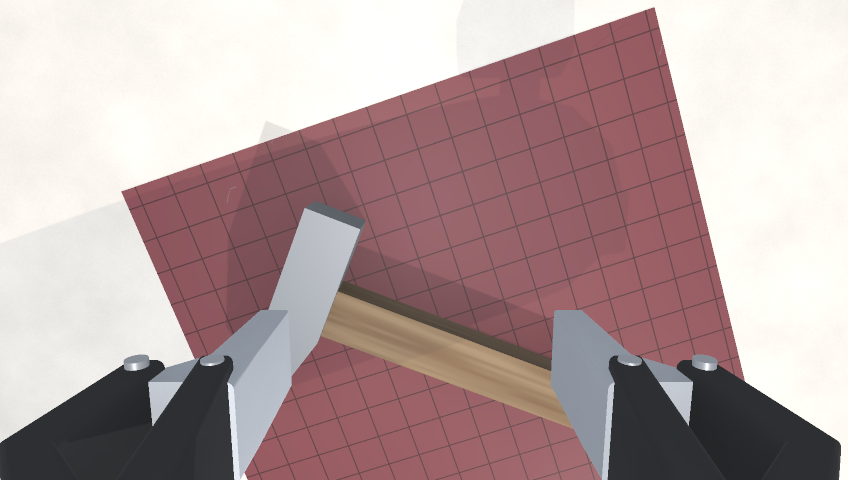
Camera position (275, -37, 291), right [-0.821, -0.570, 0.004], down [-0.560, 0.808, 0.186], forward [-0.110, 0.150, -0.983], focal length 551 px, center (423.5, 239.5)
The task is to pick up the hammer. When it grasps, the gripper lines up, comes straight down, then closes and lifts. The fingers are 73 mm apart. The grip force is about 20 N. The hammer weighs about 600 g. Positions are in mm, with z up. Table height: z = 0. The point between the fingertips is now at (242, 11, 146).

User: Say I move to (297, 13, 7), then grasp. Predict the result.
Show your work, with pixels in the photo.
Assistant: Open fingertips: (262, 191) and (403, 191)
Their height above the table: 7 mm
Way in: clear.
The fingers overlap it by 22 mm from their tips.
They meet a corner or a slope.
That's too steep for friction to hold.
Answer: It slips out as the fingers close.

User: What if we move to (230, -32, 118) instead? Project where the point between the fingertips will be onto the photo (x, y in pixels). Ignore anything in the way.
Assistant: (529, 232)

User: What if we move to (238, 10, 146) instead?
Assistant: (436, 355)
